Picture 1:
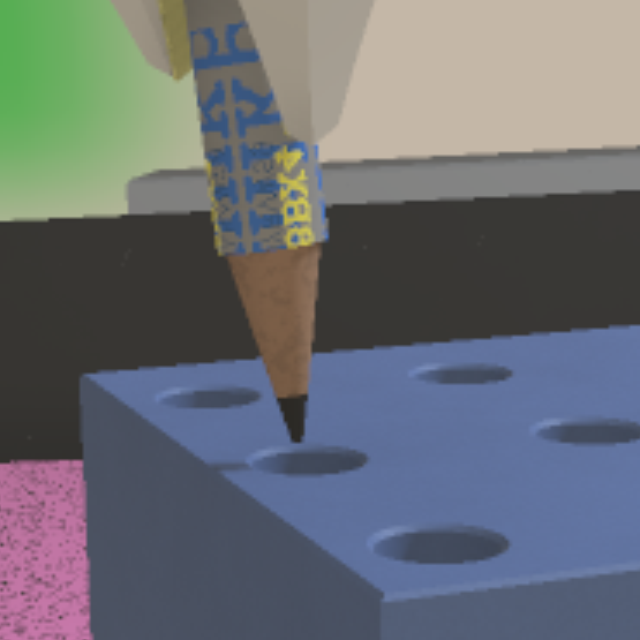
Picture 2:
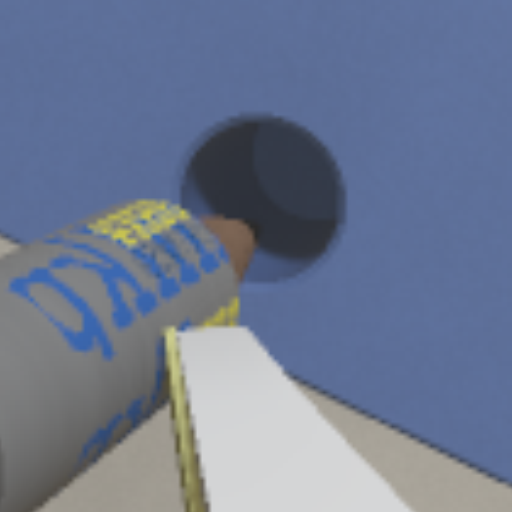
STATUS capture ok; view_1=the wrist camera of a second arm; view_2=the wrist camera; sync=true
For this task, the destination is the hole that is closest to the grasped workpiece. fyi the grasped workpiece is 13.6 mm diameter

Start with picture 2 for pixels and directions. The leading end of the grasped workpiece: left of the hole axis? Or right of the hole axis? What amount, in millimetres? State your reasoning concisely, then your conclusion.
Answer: Leading end at x=254, y=229, hole at x=257, y=203
Gap along the axis ≈ 2.6 mm
Pushed straight in, it lands at x=259, y=224
Its miss has a component of 1.9 px right
Scale that way ≈ 11.36 px/mm
Offset = 1.9 / 11.36 = 0.2 mm
Answer: right, 0.2 mm

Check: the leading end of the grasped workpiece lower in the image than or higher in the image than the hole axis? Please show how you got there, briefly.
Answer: Leading end at x=254, y=229, hole at x=257, y=203
Gap along the axis ≈ 2.6 mm
Pushed straight in, it lands at x=259, y=224
Its miss has a component of 20.5 px down in the image
Scale that way ≈ 11.54 px/mm
Offset = 20.5 / 11.54 = 1.8 mm
Answer: lower

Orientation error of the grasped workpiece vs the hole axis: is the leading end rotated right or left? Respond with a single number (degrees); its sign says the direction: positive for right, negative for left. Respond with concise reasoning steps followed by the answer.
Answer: Leading end at x=254, y=229
30 mm back along its center line: x=116, y=314
If it were straight, that would be at x=173, y=302
The difference has a component of 58.0 px left
At about 14.47 px/mm, that's 58.0 / 14.47 = 4.0 mm
Its rear end leans asin(4.0 / 30) = 8° that way, so its leading end points right
Answer: +8

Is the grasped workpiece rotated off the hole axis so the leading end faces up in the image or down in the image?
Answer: up
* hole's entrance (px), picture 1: x=306, y=459
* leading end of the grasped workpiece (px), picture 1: x=297, y=442
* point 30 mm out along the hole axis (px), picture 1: x=305, y=216
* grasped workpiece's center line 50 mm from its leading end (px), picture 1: x=244, y=23
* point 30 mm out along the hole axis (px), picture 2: x=179, y=268
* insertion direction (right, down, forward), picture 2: [0.17, 0.00, 0.99]
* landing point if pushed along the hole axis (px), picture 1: x=297, y=462

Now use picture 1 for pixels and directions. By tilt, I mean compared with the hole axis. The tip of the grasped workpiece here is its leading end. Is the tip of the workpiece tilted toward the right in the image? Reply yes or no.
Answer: yes

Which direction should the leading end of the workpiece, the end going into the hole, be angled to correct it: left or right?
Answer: left

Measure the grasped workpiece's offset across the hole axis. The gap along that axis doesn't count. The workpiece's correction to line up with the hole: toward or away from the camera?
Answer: Away
